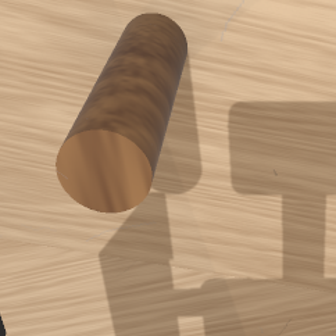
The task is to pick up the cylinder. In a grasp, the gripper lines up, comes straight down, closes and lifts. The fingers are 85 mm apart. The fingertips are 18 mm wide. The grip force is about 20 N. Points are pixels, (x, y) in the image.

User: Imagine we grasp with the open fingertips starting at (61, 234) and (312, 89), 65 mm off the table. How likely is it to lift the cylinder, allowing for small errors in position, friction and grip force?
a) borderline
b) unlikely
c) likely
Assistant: a
